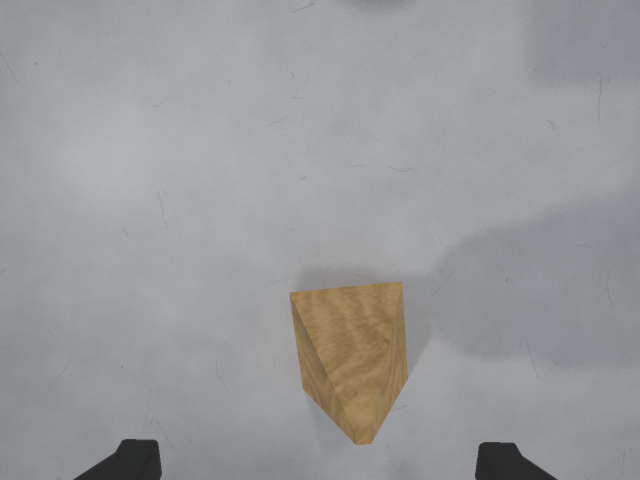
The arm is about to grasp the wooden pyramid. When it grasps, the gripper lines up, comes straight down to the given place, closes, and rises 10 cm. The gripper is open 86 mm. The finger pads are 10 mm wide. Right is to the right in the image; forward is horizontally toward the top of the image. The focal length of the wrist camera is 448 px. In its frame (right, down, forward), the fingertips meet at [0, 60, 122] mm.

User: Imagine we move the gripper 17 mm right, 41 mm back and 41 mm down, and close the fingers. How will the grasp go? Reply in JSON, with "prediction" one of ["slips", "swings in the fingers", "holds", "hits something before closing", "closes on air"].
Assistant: {"prediction": "closes on air"}
